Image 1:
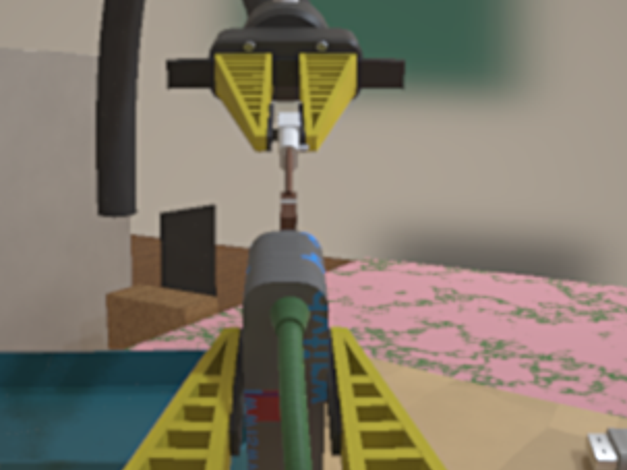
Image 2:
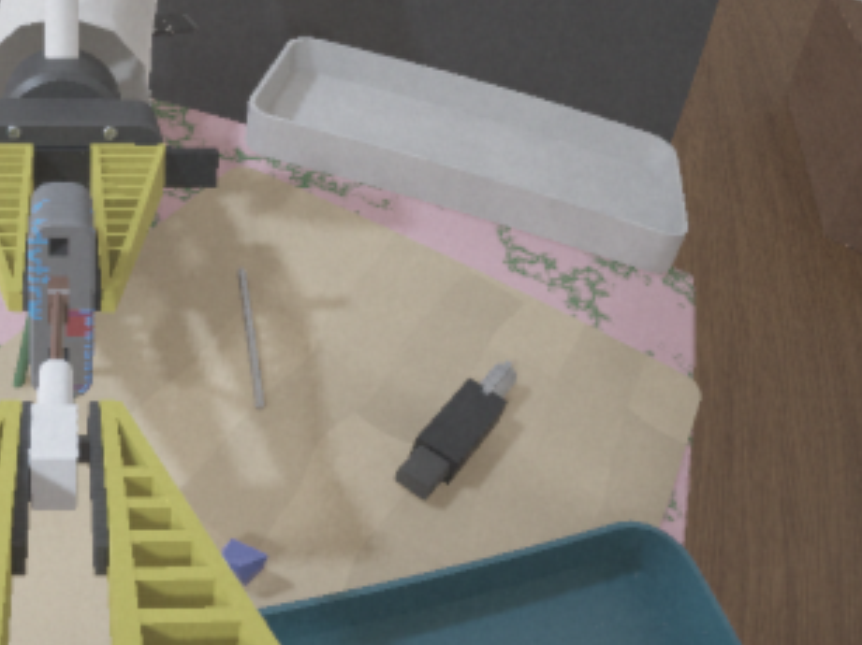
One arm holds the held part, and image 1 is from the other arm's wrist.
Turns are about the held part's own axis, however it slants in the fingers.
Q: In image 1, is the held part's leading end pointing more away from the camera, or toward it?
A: Toward

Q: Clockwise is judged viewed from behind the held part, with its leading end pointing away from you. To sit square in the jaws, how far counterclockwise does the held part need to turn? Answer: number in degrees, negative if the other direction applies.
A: 0
